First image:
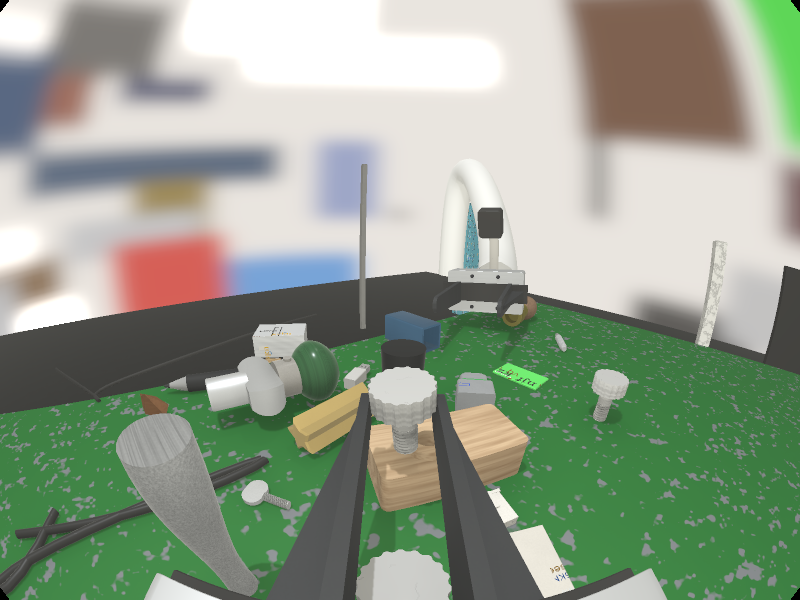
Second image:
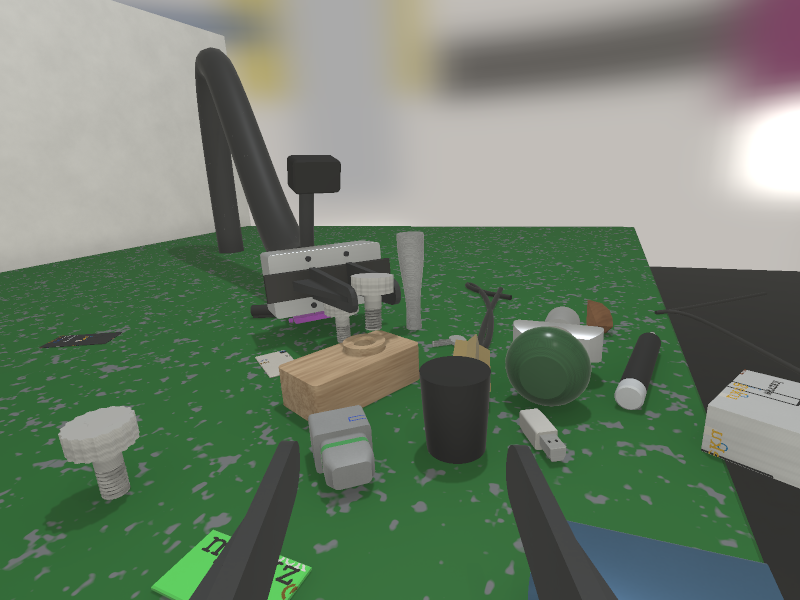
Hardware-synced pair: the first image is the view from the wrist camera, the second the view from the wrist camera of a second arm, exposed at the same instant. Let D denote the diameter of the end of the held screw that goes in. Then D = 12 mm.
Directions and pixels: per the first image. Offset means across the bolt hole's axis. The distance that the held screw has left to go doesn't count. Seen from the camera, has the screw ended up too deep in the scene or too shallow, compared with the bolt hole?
Too shallow
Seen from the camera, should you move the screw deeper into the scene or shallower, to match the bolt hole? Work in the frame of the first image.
Deeper
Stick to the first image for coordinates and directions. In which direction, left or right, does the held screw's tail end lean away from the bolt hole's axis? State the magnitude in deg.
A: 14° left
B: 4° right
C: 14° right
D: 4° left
D
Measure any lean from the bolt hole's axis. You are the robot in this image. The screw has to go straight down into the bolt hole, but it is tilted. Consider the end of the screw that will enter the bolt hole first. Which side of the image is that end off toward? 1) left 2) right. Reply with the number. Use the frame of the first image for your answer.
2
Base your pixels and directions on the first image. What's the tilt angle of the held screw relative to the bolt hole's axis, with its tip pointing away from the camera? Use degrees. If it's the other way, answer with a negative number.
4
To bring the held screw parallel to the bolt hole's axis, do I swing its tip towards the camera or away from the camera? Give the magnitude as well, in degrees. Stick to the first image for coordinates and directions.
towards, 4°
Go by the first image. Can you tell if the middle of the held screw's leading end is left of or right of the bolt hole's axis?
left
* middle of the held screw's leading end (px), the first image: (405,446)
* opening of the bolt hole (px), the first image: (428,435)
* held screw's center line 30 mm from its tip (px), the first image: (403,397)
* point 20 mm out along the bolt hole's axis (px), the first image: (431,404)
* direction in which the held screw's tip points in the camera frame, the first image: [0.05, 0.95, 0.31]
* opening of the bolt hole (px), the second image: (364,341)
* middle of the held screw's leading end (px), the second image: (373,328)
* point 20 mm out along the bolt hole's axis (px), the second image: (361,312)
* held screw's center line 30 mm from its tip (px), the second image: (372,285)
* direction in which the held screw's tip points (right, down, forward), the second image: [0.01, 0.98, 0.18]
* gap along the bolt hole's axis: 2.8 mm
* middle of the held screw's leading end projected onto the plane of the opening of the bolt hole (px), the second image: (373,332)
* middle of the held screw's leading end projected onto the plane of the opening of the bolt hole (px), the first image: (405,450)
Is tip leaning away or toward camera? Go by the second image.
toward
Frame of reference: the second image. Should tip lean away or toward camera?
away
